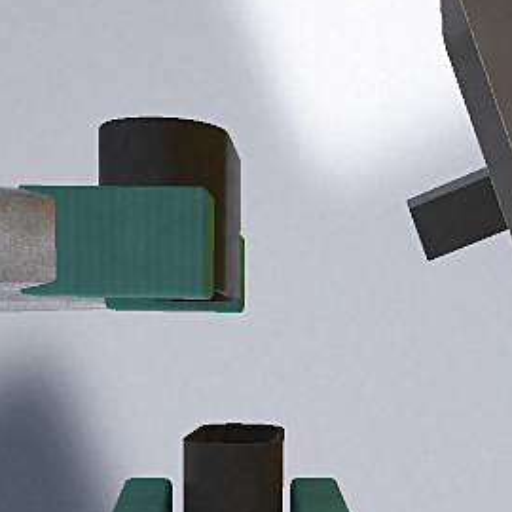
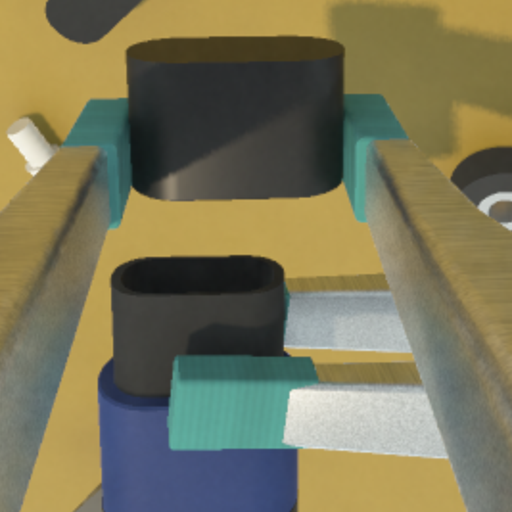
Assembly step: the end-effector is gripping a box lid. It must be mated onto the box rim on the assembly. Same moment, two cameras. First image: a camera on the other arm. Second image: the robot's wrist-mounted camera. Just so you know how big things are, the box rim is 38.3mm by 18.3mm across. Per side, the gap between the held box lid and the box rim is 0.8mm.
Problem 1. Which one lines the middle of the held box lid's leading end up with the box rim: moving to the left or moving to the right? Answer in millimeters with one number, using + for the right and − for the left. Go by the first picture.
+12.3

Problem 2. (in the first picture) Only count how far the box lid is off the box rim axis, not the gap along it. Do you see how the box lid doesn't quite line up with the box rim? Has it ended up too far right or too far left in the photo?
It's ended up too far left.

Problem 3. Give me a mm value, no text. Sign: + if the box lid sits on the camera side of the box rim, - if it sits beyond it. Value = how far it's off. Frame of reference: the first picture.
7.1

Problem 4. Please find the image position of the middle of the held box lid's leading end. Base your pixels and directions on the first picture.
x=174, y=295

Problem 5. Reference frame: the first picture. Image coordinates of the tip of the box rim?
x=236, y=433

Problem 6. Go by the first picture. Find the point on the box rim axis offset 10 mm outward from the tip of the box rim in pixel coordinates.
x=237, y=383

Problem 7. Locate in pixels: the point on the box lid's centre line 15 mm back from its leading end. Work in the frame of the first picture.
x=175, y=214

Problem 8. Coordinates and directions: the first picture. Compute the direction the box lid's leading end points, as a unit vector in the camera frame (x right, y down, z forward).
[-0.02, 0.99, 0.13]

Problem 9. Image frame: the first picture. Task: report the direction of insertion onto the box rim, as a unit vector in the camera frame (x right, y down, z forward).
[-0.02, 0.99, 0.14]

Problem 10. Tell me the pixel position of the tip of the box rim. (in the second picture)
x=198, y=274

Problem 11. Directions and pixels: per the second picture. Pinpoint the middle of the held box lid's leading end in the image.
x=238, y=178

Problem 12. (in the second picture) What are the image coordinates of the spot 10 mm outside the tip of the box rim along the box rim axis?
x=197, y=233

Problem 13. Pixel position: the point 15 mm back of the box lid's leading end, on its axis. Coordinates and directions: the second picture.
x=236, y=107

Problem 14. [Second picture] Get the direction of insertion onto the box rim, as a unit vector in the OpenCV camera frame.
[-0.01, 0.97, 0.24]

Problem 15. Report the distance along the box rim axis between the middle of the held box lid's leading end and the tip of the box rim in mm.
26.9 mm

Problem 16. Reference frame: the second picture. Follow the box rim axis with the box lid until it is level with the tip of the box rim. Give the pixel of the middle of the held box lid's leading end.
x=238, y=299

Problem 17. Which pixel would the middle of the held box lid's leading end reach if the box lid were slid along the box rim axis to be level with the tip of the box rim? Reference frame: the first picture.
x=174, y=436
